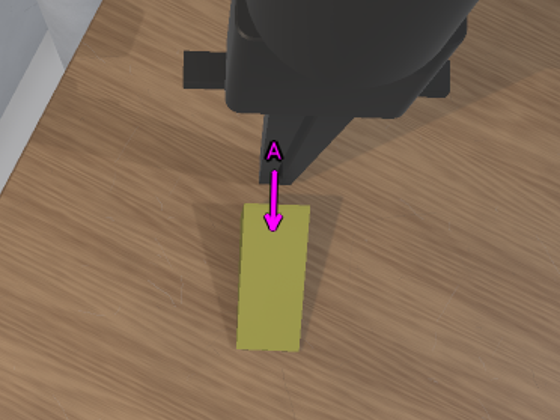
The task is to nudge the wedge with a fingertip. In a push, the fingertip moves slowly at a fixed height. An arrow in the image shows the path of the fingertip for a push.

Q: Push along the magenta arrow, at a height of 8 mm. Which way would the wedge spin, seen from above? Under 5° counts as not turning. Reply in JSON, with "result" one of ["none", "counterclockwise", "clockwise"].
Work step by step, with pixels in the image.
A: The push goes from (274, 172) to (272, 228).
In the image, it goes mostly down.
The center of mass is at (271, 262).
The push's line passes through the center of mass.
Pushing down, through the center of mass, slides it with almost no turn.
Answer: {"result": "none"}
